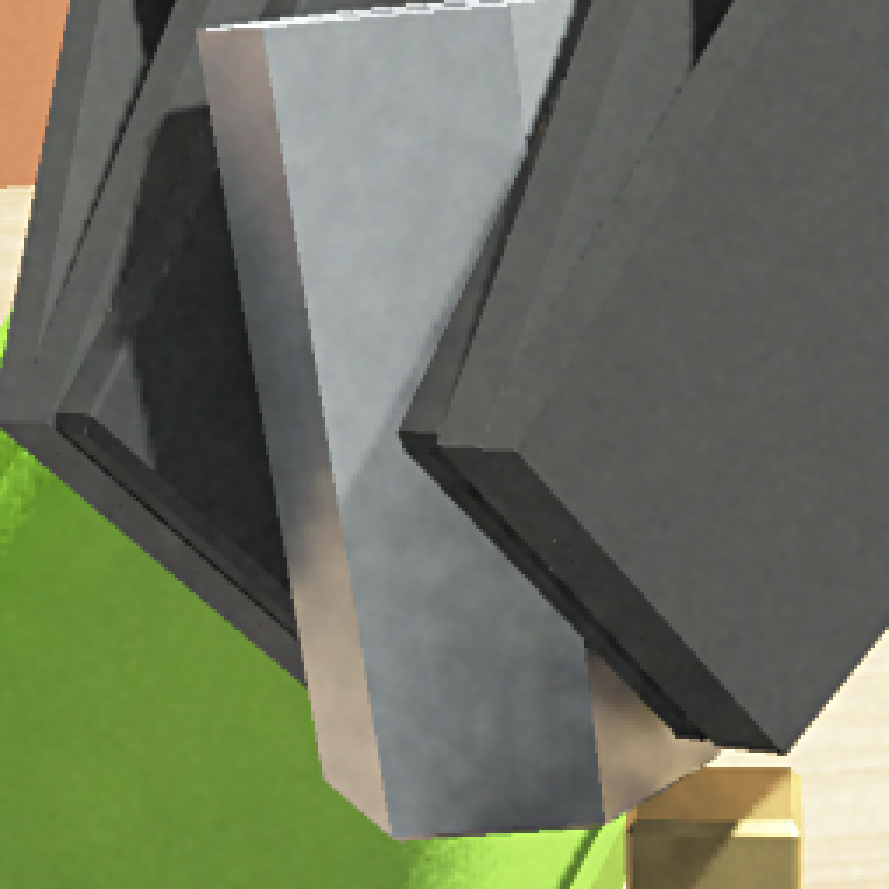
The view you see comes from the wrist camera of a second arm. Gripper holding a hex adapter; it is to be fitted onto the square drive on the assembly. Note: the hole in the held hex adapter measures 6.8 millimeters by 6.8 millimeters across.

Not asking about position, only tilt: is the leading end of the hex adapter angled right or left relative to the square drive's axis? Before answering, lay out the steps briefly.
Leading end at (523, 773)
20 mm back along its center line: (447, 199)
If it were straight, that would be at (499, 197)
The difference has a component of 52.3 px left
At about 30.69 px/mm, that's 52.3 / 30.69 = 1.7 mm
Its tail end leans asin(1.7 / 20) = 5° that way, so its leading end points right
Answer: right
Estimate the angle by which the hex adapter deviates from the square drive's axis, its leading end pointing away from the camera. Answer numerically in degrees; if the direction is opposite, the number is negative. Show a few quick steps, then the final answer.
If it were straight, the hex adapter would be seen about 70° from end-on
It's seen about 71° from end-on
Its tail end leans 71 - 70 = 1° away from the camera, so its leading end points towards the camera
Answer: -1
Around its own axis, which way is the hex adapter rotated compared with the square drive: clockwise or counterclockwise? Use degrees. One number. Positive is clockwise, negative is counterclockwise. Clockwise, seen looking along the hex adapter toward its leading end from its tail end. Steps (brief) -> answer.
Across its leading end, its midline runs from (337, 785) to (710, 760)
Matched to the square drive, that would run from (336, 787) to (711, 758)
So it's rolled about 2° clockwise
Answer: 2
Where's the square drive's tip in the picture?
(715, 792)
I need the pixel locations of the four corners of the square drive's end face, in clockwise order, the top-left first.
(643, 765), (790, 766), (792, 820), (635, 819)
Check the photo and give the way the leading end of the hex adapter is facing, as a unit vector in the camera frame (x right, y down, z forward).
[0.09, 0.91, 0.41]
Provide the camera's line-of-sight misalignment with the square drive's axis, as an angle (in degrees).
69 degrees
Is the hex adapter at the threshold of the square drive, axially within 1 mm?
yes
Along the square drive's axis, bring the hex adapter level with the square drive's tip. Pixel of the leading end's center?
(523, 792)
